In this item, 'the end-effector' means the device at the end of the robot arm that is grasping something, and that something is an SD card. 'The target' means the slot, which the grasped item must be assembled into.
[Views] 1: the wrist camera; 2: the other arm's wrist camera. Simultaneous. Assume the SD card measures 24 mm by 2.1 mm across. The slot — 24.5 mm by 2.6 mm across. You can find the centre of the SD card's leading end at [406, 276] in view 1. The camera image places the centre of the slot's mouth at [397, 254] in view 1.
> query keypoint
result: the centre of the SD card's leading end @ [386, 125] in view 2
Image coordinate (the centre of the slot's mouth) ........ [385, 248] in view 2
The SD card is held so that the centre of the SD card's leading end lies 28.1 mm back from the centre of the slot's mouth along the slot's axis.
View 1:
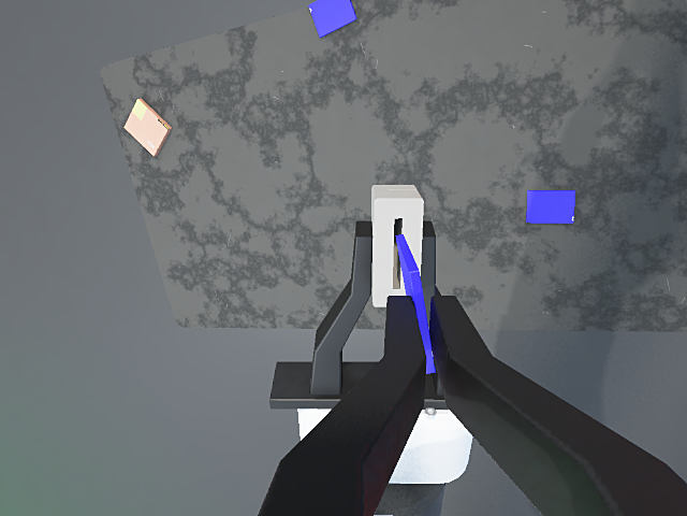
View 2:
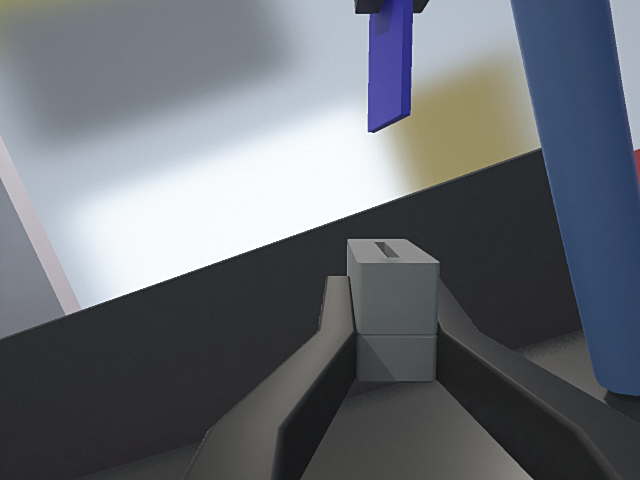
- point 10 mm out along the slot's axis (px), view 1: [400, 264]
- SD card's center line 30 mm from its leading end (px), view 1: [421, 320]
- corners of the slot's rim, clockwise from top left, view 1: [394, 218], [402, 218], [400, 289], [392, 289]
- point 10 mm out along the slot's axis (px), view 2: [386, 205]
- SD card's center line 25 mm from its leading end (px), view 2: [388, 11]
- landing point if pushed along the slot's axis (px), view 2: [384, 247]
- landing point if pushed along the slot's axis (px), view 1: [398, 245]
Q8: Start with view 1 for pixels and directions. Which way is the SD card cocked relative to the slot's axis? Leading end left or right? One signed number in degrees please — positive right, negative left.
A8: -1
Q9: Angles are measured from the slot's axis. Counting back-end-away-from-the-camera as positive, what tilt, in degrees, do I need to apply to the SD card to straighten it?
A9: 2 degrees
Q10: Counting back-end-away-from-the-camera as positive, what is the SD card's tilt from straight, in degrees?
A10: -2 degrees
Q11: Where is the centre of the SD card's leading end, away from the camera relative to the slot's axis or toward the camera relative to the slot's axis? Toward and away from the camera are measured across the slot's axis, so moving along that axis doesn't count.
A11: toward
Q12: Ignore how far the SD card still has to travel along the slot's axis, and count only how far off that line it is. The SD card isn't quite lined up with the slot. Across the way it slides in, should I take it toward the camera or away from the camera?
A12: away
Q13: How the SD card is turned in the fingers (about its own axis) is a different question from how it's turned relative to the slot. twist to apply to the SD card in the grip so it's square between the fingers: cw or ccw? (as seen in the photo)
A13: cw
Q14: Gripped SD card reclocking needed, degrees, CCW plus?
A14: -11°
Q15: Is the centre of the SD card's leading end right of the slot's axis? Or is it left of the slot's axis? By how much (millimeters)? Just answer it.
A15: right, 1.0 mm
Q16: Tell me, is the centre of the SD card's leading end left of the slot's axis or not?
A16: no
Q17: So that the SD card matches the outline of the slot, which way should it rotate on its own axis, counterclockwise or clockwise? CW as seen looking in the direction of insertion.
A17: clockwise
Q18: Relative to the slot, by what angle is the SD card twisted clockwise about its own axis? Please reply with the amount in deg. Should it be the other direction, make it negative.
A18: -11
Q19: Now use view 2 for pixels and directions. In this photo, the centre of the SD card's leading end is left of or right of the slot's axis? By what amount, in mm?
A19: left, 0.3 mm
